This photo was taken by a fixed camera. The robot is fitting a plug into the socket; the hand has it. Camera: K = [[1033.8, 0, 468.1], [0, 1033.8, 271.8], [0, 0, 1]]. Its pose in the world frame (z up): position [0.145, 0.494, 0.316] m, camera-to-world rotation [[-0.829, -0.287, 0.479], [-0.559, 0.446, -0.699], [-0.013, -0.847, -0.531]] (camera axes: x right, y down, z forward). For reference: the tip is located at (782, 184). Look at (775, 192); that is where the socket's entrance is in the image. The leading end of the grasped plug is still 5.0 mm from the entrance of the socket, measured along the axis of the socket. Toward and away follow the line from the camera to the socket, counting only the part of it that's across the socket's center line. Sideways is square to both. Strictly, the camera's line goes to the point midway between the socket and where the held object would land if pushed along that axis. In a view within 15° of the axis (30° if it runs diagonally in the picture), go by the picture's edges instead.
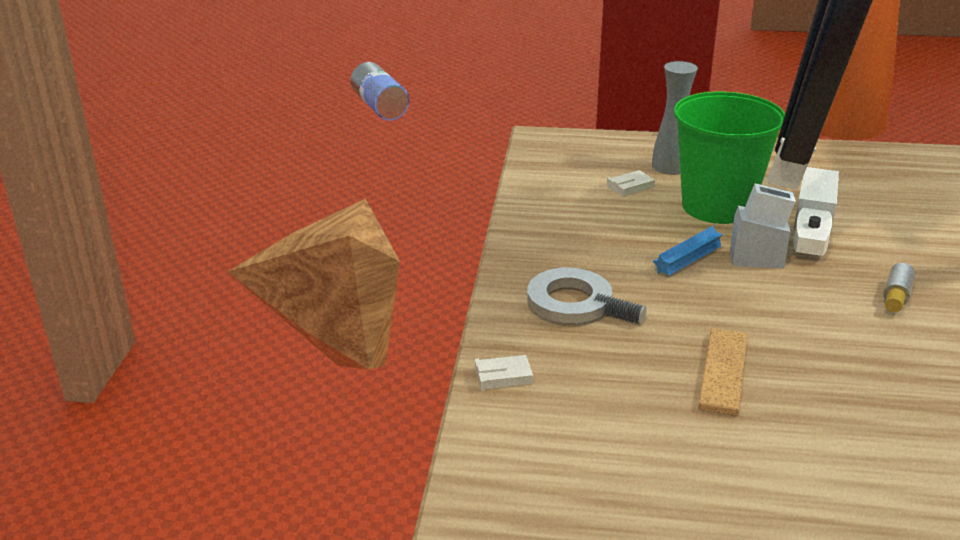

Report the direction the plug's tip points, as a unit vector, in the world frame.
[0.18, 0.10, -0.98]

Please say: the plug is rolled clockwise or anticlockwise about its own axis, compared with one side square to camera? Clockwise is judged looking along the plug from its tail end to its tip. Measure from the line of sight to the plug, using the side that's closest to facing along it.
anticlockwise

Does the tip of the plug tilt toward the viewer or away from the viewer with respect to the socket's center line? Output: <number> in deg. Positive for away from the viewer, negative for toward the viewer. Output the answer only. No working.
0

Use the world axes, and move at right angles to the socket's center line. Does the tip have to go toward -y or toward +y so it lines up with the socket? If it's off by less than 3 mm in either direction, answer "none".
none

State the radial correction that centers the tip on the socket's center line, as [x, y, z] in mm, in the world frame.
[1.6, 0.9, 0.4]
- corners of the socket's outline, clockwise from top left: (759, 186), (789, 193), (791, 198), (760, 191)
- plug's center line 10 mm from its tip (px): (788, 168)
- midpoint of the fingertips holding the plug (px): (790, 159)
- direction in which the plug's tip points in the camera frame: [-0.19, 0.82, 0.54]
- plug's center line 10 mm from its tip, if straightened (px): (789, 168)
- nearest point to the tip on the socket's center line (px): (778, 184)
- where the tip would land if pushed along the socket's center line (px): (778, 193)
